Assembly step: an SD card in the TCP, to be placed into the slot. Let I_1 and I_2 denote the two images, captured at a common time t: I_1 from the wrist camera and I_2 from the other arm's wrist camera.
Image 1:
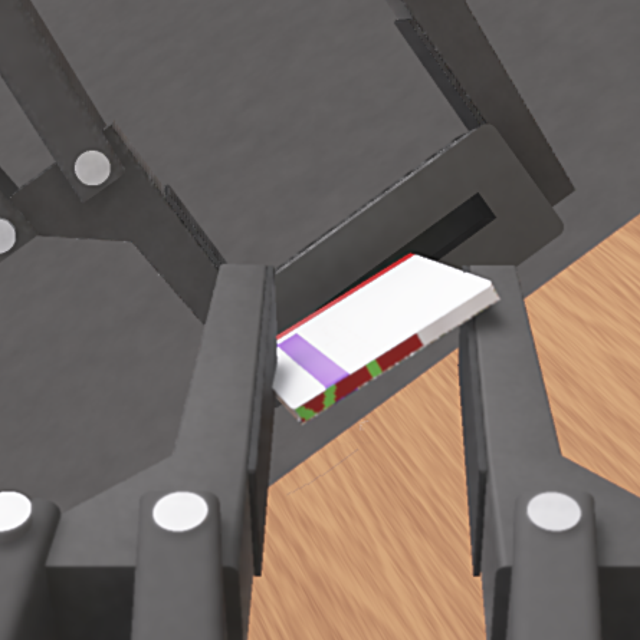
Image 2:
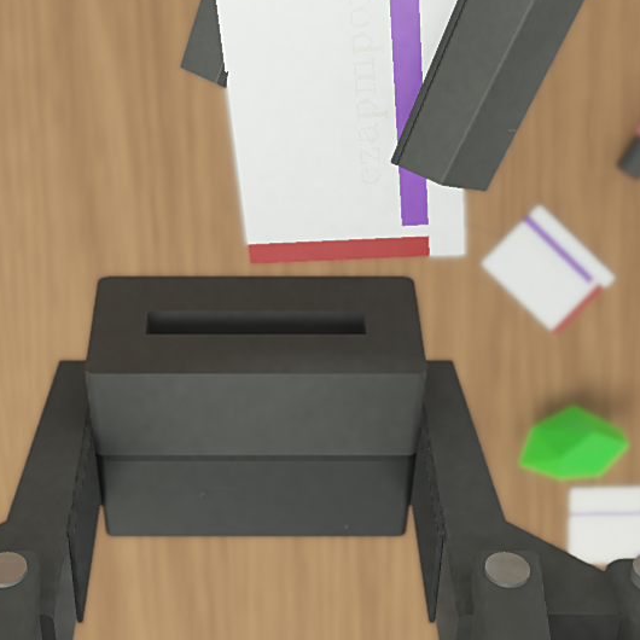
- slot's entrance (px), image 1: (406, 263)
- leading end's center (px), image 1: (331, 311)
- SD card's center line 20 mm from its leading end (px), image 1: (369, 335)
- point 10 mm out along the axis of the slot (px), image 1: (412, 266)
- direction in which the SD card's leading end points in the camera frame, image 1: [-0.25, -0.09, 0.96]
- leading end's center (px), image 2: (356, 255)
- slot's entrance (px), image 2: (255, 322)
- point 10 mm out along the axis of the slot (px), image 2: (255, 257)
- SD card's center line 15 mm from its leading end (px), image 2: (347, 133)
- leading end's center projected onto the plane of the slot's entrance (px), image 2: (351, 330)
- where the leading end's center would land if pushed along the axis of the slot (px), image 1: (328, 306)
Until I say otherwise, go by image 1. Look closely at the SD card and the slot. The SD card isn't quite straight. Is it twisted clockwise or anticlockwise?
clockwise
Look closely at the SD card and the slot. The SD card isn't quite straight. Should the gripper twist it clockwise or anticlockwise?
anticlockwise
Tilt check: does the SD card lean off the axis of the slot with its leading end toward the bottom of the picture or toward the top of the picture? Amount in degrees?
4.0 deg up
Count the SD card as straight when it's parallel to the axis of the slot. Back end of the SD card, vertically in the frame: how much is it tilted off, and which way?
4.0°, down
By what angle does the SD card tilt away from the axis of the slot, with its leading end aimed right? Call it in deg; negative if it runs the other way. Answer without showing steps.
-10.5
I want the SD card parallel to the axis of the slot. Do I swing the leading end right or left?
right
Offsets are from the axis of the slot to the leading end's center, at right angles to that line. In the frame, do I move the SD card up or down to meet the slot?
up
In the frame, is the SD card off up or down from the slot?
down
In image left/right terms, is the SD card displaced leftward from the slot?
Yes
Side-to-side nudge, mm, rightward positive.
10.0 mm
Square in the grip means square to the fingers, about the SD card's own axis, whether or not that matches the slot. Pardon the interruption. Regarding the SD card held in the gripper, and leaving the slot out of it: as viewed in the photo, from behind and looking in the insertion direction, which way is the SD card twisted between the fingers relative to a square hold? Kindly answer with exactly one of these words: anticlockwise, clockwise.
anticlockwise
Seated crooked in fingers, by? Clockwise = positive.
-30.4°
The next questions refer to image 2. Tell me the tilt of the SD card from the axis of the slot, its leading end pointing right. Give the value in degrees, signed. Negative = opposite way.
6.6
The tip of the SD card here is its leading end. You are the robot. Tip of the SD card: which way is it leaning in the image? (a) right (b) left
a
